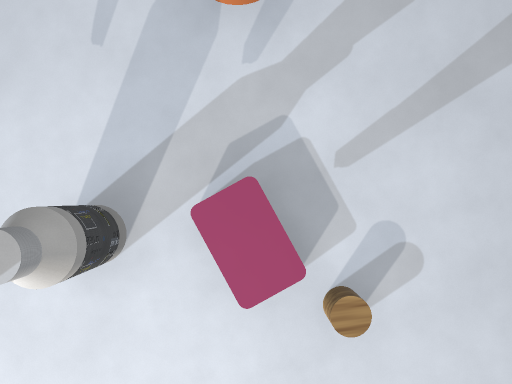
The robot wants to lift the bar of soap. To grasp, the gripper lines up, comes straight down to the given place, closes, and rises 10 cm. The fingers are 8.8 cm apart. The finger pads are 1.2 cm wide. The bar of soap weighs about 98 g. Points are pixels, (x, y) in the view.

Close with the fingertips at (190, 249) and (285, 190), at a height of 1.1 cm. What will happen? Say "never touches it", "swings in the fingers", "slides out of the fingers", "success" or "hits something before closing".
success
